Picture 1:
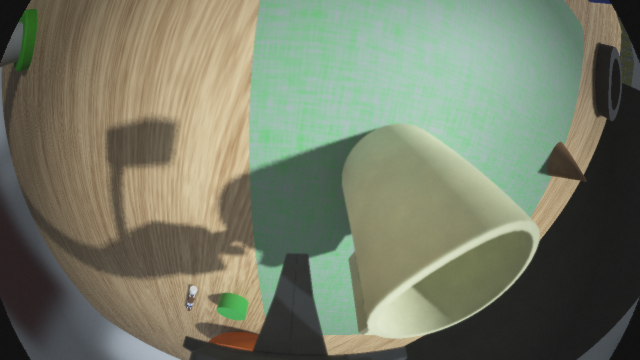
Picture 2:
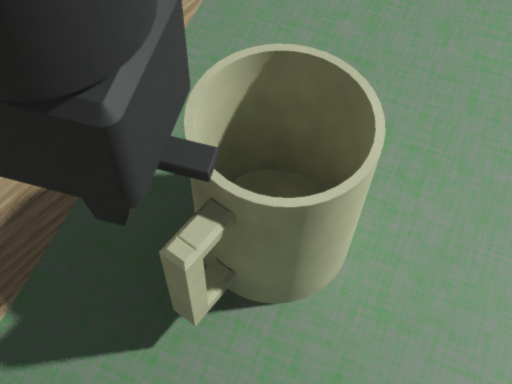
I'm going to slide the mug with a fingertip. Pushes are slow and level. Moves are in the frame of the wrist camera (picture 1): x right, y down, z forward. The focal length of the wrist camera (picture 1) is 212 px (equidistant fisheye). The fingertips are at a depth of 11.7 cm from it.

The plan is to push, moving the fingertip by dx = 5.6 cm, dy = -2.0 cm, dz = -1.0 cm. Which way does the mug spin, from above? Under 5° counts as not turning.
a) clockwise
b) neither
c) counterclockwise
b

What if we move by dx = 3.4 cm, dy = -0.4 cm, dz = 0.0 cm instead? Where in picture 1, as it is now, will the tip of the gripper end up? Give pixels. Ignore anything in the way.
[356, 249]

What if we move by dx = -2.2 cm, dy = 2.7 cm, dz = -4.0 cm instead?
[246, 332]
